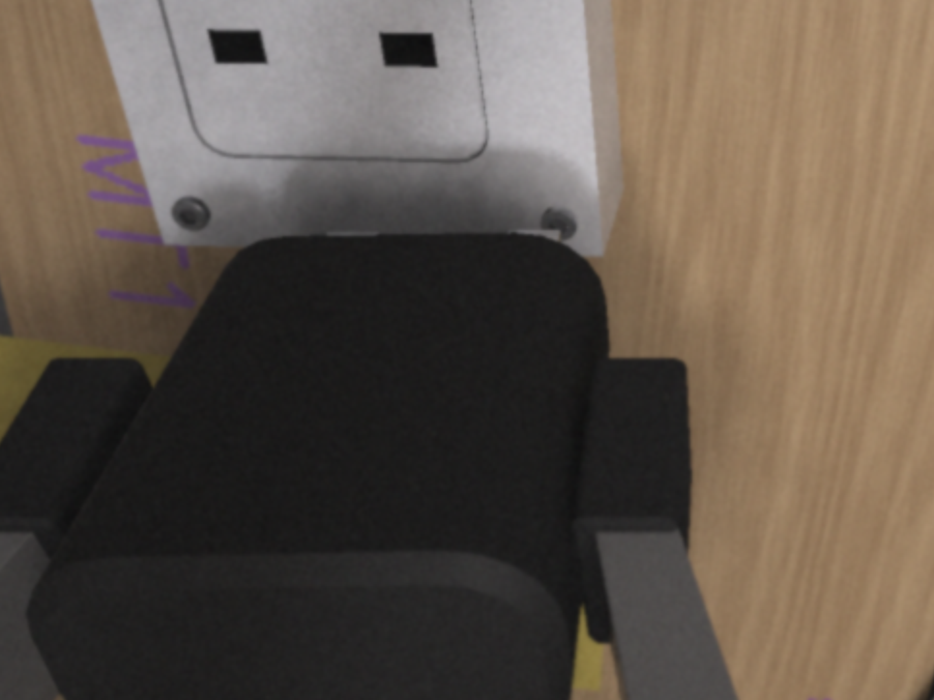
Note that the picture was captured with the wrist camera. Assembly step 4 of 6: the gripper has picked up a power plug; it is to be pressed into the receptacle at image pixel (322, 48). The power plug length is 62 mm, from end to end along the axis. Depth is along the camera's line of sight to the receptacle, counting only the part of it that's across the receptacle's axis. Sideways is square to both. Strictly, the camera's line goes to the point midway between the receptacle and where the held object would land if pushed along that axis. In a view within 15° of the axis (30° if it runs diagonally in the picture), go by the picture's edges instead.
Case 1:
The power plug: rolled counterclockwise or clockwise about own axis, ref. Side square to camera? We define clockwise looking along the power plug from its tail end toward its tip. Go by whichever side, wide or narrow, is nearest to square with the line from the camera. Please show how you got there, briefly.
Across its tip, its midline runs from [331, 244] to [561, 241]
Square to the camera, that would run from [331, 207] to [557, 277]
So it's rolled about 22° counterclockwise
Final answer: counterclockwise

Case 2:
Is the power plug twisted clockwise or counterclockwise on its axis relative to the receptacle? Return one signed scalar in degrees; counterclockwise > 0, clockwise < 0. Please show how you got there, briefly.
Across its tip, its midline runs from [331, 244] to [561, 241]
Matched to the receptacle, that would run from [331, 245] to [561, 240]
So it's rolled about 0°
Final answer: 0

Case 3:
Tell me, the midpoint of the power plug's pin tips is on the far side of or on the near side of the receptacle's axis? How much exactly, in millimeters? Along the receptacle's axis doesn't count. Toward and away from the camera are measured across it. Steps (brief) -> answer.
Tip at [446, 243], receptacle at [322, 48]
Gap along the axis ≈ 14.6 mm
Pushed straight in, it lands at [476, 186]
Its miss has a component of 28.5 px to the far side
Scale that way ≈ 6.57 px/mm
Offset = 28.5 / 6.57 = 4.3 mm
Final answer: far side, 4.3 mm

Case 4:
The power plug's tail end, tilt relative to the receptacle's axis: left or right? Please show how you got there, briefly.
Tip at [446, 243]
50 mm back along its center line: [342, 557]
If it were straight, that would be at [290, 540]
The difference has a component of 52.4 px right
At about 11.46 px/mm, that's 52.4 / 11.46 = 4.6 mm
Its tail end leans asin(4.6 / 50) = 5° that way, so its tip points left
Final answer: right
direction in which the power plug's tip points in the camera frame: [-0.03, -0.55, 0.84]
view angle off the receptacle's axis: 31 degrees
